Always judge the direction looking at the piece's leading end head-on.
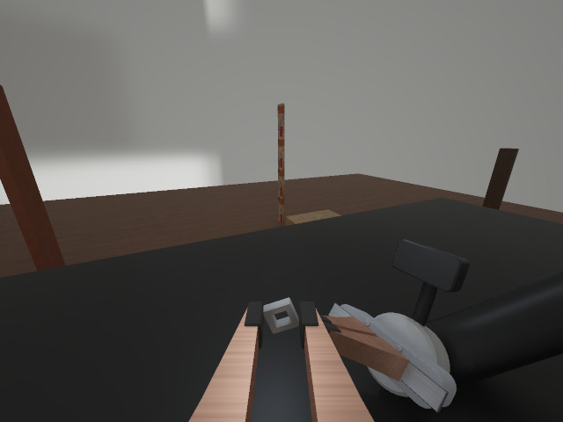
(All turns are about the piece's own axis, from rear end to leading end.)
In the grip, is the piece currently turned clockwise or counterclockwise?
clockwise
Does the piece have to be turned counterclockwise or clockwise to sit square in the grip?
counterclockwise
